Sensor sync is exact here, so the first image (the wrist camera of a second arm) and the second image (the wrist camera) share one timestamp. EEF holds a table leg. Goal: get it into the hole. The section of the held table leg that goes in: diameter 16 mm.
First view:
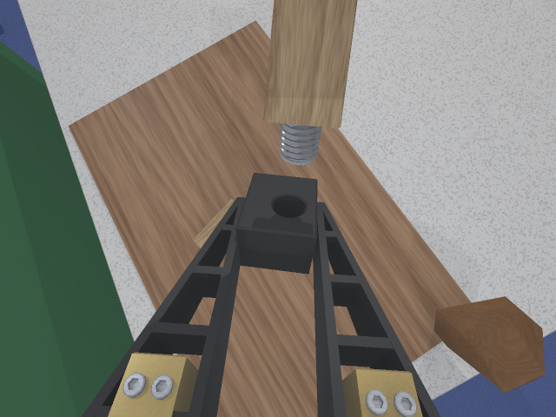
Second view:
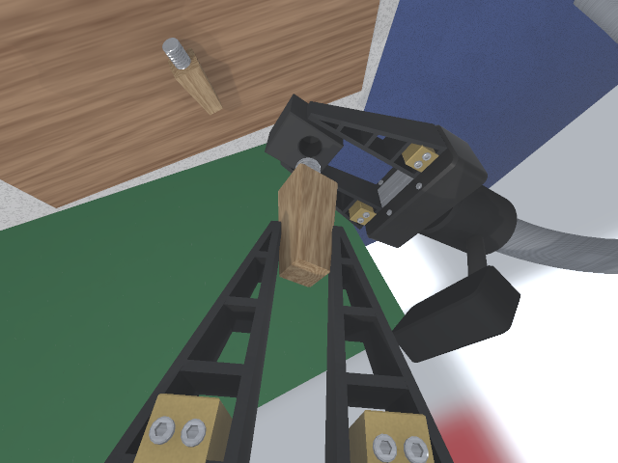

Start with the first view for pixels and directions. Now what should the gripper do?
Shift the table leg 2 mm left and 1 mm towards the camera. Then guide it straight in.
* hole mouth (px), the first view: (289,204)
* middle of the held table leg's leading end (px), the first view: (298,155)
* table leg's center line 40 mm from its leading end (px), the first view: (310,45)
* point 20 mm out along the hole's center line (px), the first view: (292,170)
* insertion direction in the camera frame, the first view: [-0.04, 0.73, 0.68]
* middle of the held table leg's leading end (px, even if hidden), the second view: (308,167)
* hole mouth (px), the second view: (310,147)
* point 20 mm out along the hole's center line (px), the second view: (309,164)
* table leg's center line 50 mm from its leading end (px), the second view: (306,226)
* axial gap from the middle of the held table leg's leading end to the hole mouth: 27 mm
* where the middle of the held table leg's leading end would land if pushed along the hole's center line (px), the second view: (309,144)
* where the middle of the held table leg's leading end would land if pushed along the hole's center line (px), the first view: (292,203)
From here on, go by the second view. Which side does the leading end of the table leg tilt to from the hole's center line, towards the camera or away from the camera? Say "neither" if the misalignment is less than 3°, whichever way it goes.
neither
